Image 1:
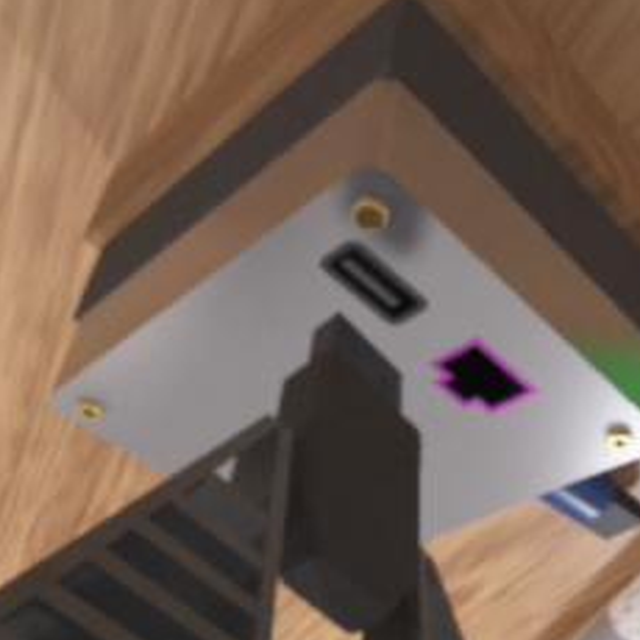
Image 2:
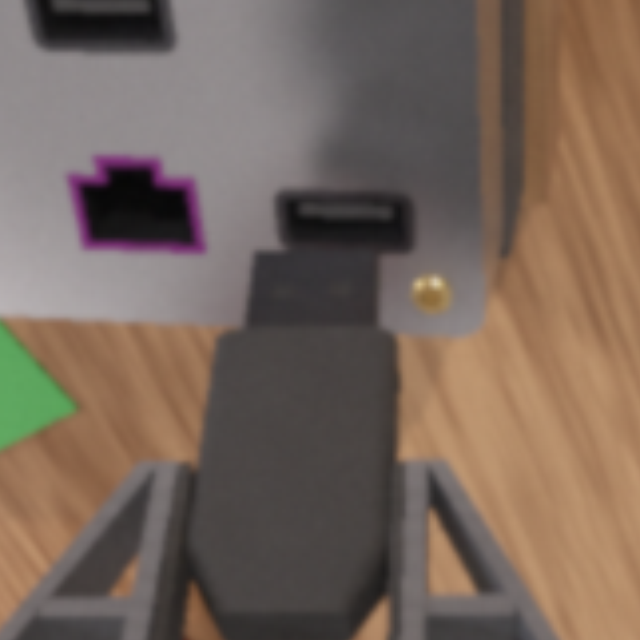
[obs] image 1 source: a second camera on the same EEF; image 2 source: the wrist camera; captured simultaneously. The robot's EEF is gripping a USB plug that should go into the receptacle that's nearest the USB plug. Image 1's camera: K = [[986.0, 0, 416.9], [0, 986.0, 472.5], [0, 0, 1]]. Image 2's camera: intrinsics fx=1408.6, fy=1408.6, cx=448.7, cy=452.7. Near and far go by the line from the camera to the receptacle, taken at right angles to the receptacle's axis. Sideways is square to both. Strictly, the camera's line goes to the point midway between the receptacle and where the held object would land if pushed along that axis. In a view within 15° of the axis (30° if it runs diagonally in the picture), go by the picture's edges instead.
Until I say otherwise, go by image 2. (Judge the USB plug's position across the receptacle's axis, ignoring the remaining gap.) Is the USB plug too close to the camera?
Yes.
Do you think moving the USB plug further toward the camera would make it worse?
Yes
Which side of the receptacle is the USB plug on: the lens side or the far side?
the lens side
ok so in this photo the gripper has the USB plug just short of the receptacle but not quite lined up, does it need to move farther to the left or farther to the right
farther to the right
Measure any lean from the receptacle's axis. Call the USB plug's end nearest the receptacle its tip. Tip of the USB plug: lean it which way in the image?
Right
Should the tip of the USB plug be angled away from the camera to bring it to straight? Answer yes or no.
yes
